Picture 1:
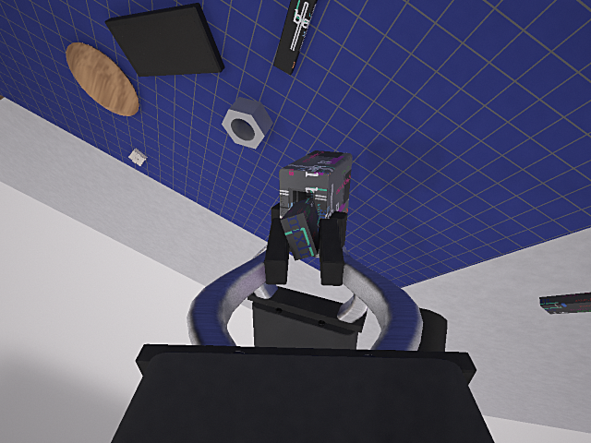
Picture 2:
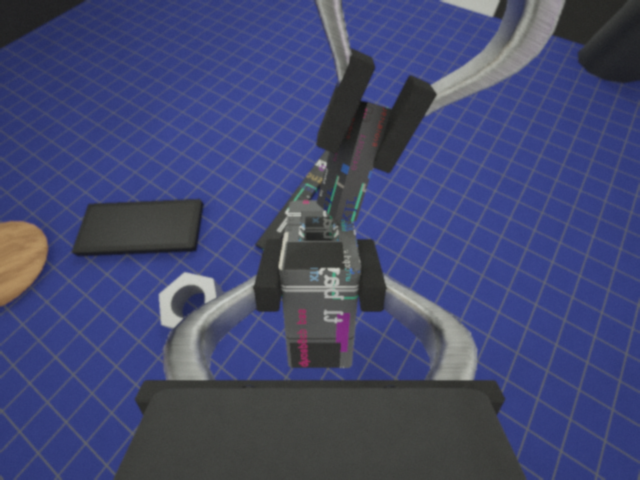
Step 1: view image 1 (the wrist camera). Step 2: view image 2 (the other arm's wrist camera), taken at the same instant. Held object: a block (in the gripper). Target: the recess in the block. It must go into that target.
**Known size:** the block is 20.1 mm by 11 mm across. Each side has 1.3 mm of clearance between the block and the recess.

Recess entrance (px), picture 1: (301, 209)
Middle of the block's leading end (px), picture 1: (309, 215)
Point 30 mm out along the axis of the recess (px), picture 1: (281, 229)
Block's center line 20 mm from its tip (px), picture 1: (305, 223)
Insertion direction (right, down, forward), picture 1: [0.39, -0.38, 0.84]
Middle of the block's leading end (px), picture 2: (335, 212)
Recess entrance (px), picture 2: (318, 224)
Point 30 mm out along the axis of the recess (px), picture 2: (318, 162)
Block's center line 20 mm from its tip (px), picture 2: (347, 168)
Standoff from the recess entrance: 6.8 mm
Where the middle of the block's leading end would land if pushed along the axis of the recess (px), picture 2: (335, 224)
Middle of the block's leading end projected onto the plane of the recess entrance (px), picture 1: (312, 211)

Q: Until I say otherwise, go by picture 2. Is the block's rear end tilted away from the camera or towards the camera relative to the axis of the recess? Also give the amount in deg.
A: 12° away

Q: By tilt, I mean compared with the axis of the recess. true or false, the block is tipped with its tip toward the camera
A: true

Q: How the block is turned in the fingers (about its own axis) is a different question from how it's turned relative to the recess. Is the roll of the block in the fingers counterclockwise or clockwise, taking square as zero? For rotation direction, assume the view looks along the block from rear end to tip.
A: Counterclockwise

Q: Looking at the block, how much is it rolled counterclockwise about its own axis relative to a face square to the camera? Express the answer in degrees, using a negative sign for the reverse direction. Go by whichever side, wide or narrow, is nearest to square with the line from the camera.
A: 31

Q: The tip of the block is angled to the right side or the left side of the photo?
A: It is angled to the left side.

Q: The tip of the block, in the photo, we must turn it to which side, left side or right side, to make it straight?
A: right

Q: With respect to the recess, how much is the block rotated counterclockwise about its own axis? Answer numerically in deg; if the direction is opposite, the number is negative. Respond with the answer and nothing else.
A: 22

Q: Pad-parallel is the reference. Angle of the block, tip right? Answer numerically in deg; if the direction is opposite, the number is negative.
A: 6

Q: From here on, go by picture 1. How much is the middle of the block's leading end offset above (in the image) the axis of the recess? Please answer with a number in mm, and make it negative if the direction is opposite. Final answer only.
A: -0.1

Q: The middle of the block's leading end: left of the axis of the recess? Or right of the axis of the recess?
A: Right
